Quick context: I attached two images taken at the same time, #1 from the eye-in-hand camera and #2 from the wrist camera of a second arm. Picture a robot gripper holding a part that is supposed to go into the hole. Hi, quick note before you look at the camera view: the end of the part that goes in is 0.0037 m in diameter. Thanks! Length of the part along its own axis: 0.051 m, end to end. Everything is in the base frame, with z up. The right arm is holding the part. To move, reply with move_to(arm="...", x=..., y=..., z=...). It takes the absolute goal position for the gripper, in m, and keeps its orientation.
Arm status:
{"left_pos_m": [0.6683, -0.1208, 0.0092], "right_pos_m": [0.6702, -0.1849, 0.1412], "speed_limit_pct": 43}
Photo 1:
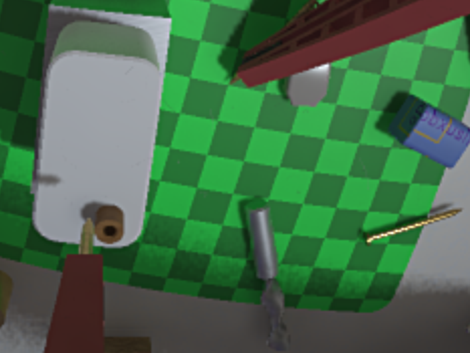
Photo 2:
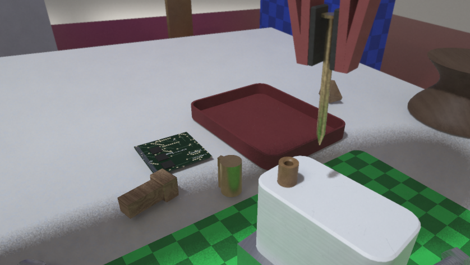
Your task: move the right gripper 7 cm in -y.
move_to(arm="right", x=0.6702, y=-0.2549, z=0.1412)
